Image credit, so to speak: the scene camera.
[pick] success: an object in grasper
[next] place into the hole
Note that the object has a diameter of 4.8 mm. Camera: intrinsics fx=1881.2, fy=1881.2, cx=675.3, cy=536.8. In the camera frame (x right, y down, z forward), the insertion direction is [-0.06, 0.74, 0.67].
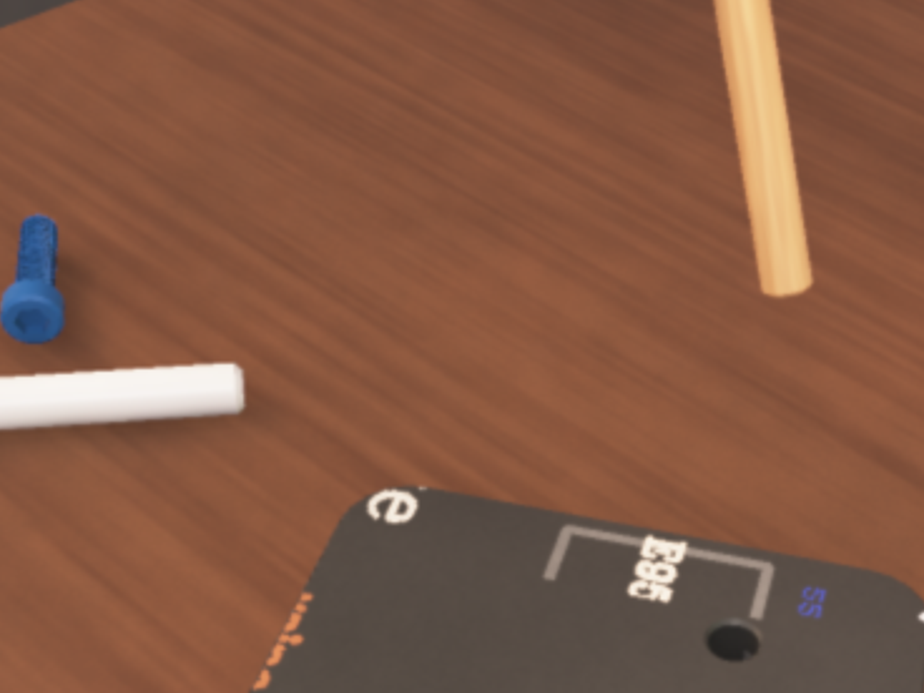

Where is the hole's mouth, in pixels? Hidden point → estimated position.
[733, 640]
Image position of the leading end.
[787, 290]
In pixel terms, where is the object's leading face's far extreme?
[789, 283]
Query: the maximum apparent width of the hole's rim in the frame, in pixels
52 px
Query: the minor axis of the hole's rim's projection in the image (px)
37 px
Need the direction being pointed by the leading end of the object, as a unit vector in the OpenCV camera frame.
[0.18, 0.89, 0.42]
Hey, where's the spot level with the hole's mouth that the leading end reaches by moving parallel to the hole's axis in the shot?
[749, 611]
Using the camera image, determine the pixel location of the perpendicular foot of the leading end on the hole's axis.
[770, 317]
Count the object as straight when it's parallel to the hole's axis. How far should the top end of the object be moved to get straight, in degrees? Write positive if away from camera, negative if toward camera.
-16°
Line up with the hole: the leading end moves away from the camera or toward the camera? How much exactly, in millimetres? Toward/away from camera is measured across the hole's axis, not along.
Toward, 4.7 mm
